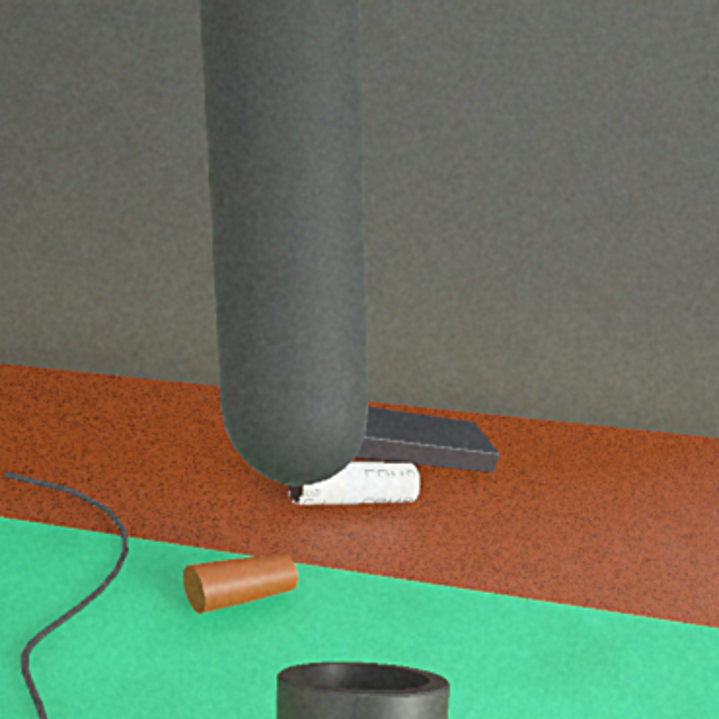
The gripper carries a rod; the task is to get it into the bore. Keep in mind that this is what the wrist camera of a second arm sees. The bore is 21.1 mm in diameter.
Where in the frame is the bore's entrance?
[365, 676]
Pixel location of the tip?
[298, 484]
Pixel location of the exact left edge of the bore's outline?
[298, 673]
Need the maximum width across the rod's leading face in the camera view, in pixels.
28 px
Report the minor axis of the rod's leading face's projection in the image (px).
4 px
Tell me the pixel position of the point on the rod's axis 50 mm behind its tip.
[284, 93]
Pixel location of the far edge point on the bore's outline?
[362, 664]
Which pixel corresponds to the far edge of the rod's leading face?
[299, 486]
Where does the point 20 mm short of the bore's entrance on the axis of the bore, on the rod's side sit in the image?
[371, 550]
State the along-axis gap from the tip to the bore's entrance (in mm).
28.6 mm
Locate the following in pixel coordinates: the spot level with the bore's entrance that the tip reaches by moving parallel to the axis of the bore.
[293, 676]
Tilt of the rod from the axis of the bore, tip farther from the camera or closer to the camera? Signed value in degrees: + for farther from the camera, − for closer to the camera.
-4
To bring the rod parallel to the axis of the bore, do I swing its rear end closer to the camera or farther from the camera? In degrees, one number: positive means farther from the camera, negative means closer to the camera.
-4
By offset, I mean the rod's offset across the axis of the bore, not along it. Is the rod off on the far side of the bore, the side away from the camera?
No
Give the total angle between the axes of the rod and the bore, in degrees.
5 deg
